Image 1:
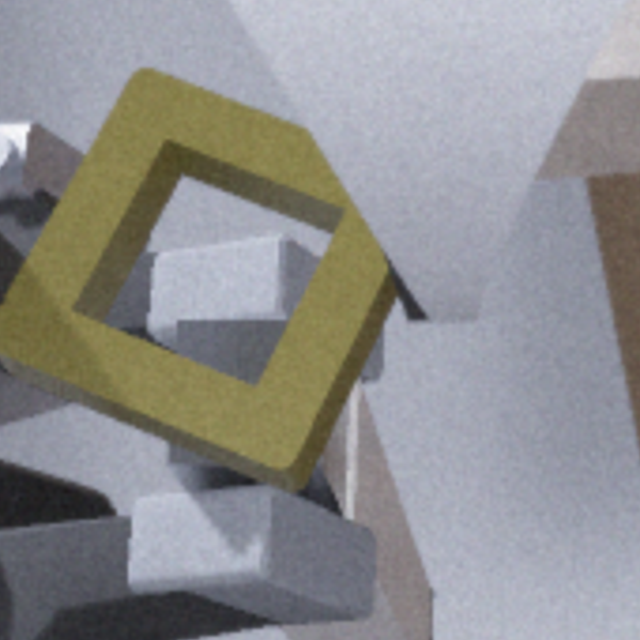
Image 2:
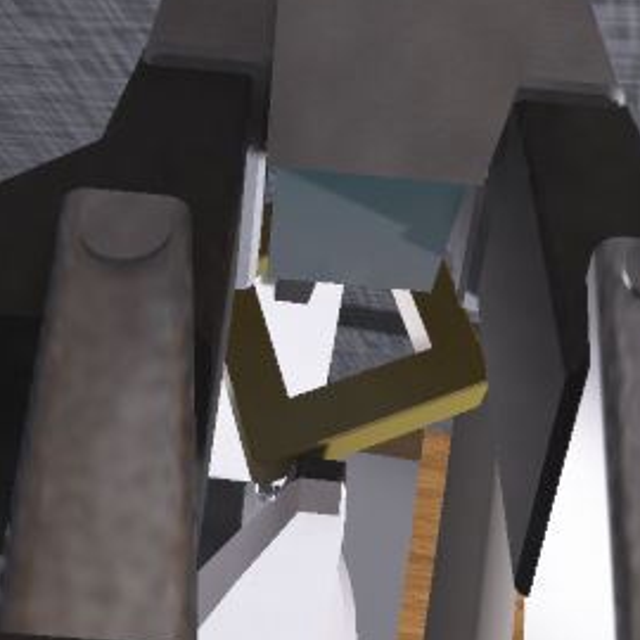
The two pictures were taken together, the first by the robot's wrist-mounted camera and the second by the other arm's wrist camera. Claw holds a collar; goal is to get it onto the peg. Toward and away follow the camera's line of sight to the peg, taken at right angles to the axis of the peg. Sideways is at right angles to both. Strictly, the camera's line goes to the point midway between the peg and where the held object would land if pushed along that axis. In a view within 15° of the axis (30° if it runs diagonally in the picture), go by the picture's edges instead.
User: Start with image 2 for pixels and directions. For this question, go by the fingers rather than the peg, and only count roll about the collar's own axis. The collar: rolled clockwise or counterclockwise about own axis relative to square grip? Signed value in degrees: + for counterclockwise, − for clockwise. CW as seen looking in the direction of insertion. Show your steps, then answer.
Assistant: Across its leading end, its midline runs from (218, 338) to (447, 263)
Square in the fingers, that would run from (215, 289) to (457, 309)
So it's rolled about 23° clockwise
Final answer: -23
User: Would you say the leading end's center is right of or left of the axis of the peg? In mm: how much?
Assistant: 0.2 mm right
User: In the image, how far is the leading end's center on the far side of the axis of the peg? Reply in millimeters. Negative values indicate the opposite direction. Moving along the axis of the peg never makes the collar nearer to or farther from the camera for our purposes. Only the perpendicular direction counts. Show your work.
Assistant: Image 2: leading end at (336, 299), peg at (352, 208)
Image 1: leading end at (225, 292), peg at (248, 391)
Let g be the gap along the axis, d the offset away from image 2's camera, and s the offset to the right in image 2
s ≈ 0.2 mm
In image 2 it looks 9.1 mm out along the axis: 0.46 g - 0.89 d = 9.1
In image 1 it looks 2.0 mm across the axis (right is positive): 0.93 d + 0.37 s = 2.0
Solving: g = 23.8 mm, d = 2.1 mm
Final answer: 2.1
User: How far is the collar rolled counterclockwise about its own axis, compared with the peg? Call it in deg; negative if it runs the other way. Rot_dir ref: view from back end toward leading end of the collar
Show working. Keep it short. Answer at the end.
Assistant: Across its leading end, its midline runs from (218, 338) to (447, 263)
Matched to the peg, that would run from (215, 289) to (457, 309)
So it's rolled about 23° clockwise
Final answer: -23
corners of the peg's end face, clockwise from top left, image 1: (177, 319), (327, 319), (320, 465), (166, 465)
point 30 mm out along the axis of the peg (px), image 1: (183, 270)
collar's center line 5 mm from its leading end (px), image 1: (214, 268)
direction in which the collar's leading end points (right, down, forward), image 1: [0.00, 0.36, 0.93]
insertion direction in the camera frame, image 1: [0.00, 0.35, 0.94]
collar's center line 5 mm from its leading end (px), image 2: (333, 319)
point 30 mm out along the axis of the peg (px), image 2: (326, 342)
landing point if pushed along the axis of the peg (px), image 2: (359, 186)
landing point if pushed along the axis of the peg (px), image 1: (271, 386)
